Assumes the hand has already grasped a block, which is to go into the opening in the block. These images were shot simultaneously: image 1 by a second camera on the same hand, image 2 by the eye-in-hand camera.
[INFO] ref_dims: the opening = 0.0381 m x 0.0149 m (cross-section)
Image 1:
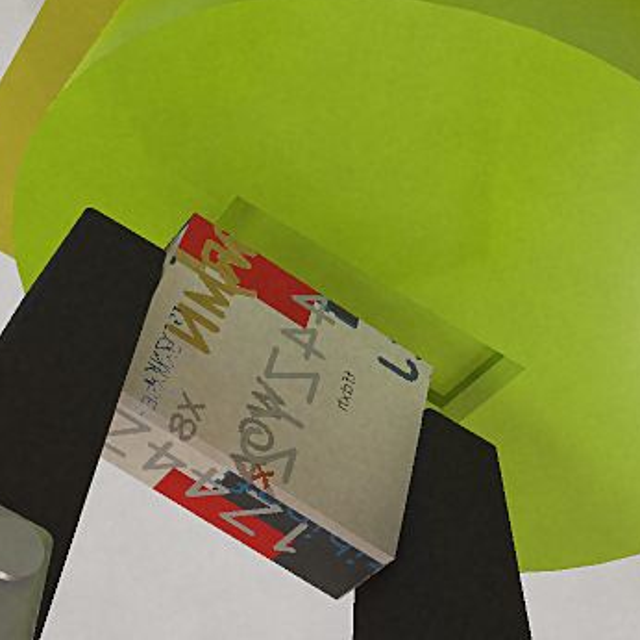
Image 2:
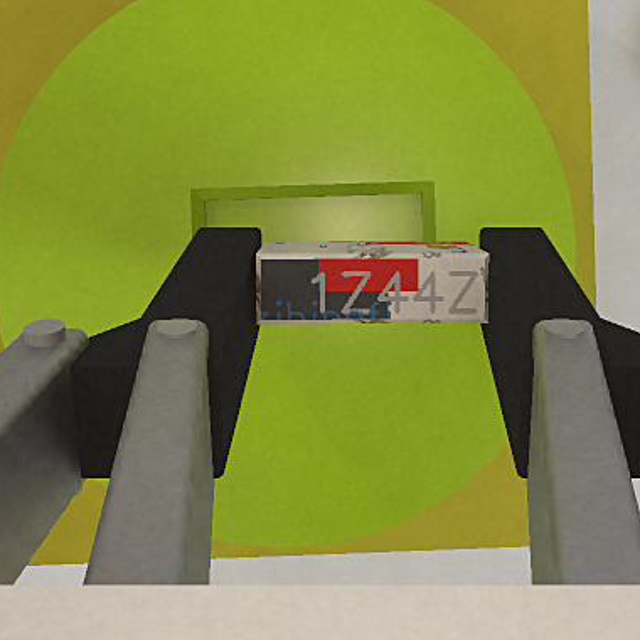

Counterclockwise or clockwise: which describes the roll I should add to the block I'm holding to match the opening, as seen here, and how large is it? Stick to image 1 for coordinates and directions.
Counterclockwise, 2°.
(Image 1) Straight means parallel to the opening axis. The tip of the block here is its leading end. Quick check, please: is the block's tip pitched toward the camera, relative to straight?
No
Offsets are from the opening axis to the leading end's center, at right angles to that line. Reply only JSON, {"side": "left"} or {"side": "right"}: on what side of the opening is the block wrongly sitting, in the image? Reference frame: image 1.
{"side": "left"}
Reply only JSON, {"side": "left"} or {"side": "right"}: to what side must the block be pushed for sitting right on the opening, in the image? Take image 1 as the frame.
{"side": "right"}
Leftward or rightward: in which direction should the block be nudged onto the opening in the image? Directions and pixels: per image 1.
Rightward
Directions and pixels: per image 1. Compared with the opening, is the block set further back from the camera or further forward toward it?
Further forward
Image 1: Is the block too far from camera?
No
